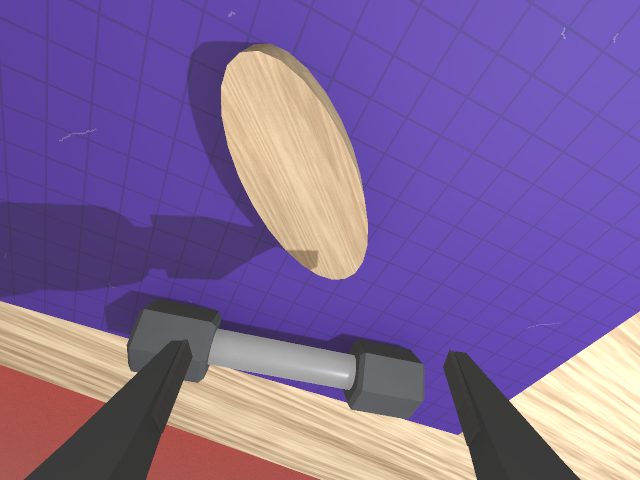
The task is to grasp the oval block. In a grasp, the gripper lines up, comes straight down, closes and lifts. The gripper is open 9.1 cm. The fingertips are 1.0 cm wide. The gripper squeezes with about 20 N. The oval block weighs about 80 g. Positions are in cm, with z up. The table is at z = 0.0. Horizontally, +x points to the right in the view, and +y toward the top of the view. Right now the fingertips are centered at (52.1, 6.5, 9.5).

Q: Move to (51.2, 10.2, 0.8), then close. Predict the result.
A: It's held firmly, and lifts cleanly.

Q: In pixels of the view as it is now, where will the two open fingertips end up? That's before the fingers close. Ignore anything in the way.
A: (216, 156) and (396, 163)
